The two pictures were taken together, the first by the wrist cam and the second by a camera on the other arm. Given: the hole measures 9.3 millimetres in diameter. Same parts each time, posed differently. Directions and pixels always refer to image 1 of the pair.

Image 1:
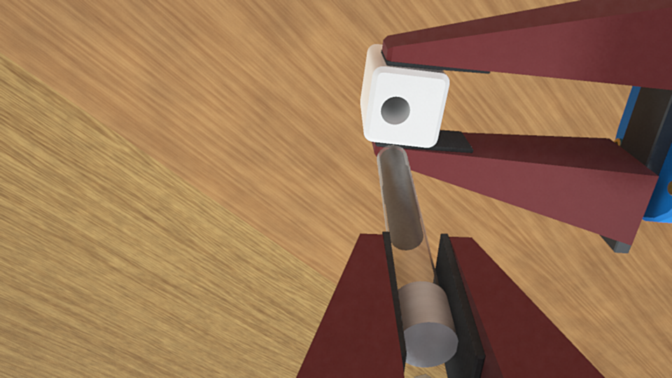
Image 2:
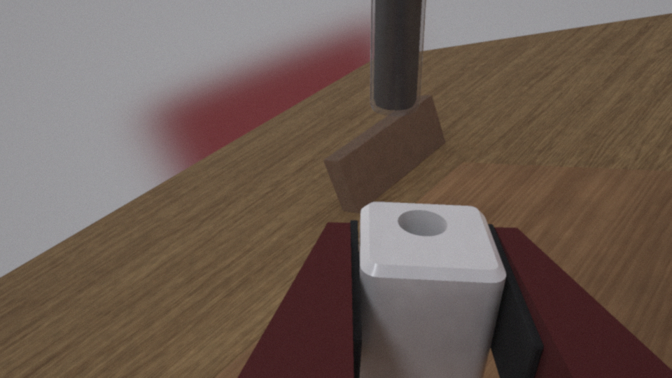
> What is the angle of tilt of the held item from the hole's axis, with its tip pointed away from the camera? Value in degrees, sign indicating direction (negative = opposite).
-2.3
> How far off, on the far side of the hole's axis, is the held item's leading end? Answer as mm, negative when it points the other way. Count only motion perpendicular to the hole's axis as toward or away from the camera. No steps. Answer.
5.5
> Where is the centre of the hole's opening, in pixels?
(395, 110)
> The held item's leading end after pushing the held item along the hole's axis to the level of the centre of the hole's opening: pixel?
(385, 130)
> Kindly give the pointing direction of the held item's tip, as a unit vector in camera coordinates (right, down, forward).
[0.01, -0.49, 0.87]

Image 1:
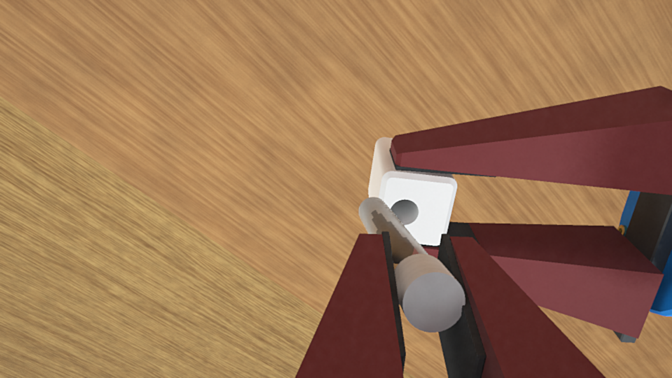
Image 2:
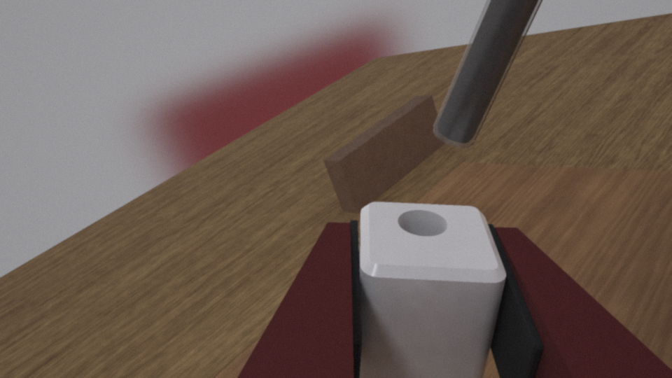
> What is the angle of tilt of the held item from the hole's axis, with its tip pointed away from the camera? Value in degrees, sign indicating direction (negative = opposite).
13.4
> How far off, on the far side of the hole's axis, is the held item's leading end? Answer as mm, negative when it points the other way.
-9.0
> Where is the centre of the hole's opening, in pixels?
(404, 212)
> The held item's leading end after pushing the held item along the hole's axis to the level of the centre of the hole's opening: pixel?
(370, 192)
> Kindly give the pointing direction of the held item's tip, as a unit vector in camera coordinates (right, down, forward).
[-0.07, -0.17, 0.98]

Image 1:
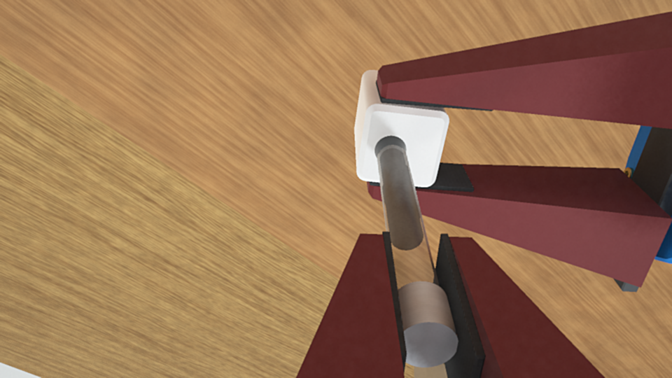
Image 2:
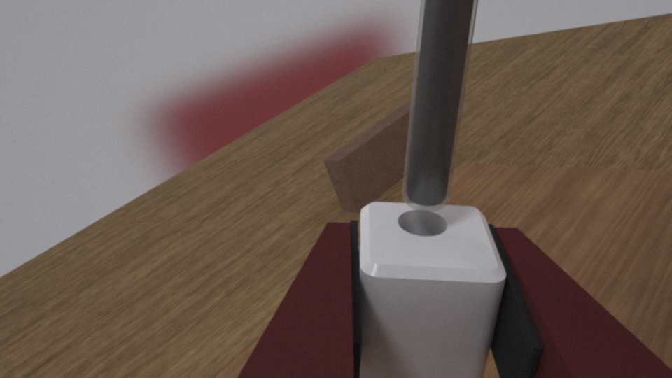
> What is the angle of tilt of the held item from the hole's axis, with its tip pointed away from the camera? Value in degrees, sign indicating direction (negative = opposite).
0.0
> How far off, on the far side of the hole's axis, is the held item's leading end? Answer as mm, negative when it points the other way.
0.0
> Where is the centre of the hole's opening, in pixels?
(390, 150)
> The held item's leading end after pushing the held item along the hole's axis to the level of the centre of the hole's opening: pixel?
(390, 150)
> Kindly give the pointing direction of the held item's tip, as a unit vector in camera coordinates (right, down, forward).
[0.01, -0.49, 0.87]

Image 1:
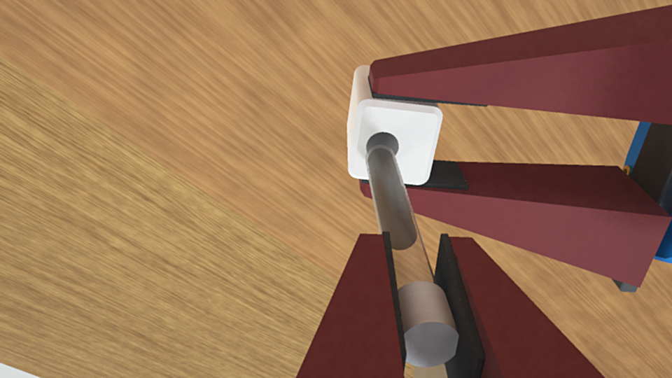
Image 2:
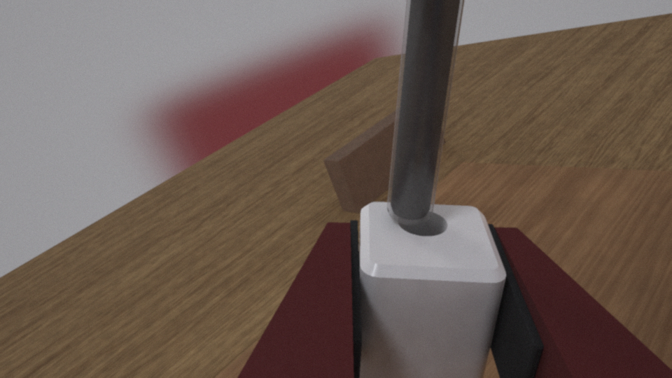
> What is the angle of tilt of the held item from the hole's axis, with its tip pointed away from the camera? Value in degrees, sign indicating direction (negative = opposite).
-0.5
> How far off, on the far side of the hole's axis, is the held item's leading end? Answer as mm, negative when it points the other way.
2.3
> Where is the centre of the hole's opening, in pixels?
(382, 146)
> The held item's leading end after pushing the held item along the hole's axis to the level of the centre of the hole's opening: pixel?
(379, 155)
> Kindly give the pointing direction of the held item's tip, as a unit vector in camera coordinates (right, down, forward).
[-0.04, -0.49, 0.87]

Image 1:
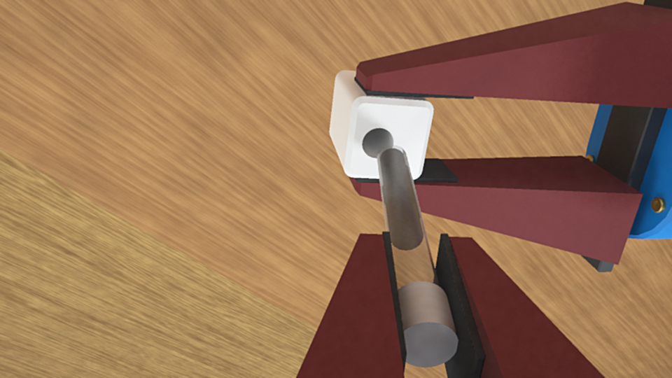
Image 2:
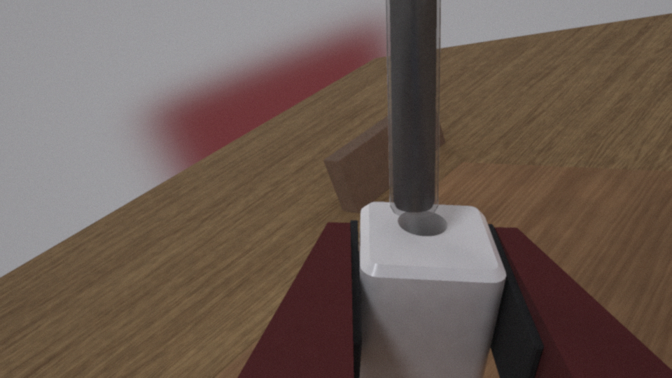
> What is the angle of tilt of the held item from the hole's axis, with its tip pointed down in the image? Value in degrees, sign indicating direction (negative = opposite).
-4.0
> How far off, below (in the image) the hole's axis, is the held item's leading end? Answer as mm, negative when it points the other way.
2.7
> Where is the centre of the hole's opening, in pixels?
(377, 143)
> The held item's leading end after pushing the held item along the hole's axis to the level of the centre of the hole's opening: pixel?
(388, 151)
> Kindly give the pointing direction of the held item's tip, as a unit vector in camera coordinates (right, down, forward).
[0.01, -0.49, 0.87]

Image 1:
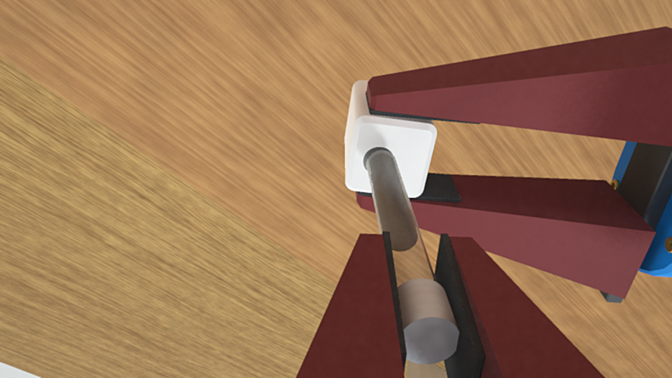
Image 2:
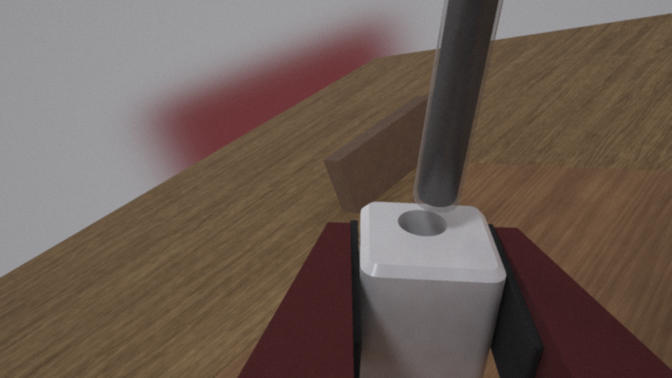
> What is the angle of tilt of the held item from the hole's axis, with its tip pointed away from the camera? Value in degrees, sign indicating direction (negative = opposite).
1.5
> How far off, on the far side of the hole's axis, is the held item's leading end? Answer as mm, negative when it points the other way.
-1.8
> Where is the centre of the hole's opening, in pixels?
(378, 161)
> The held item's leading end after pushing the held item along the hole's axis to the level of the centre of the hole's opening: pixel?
(379, 155)
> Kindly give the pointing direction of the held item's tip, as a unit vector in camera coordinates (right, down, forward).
[-0.04, -0.46, 0.89]
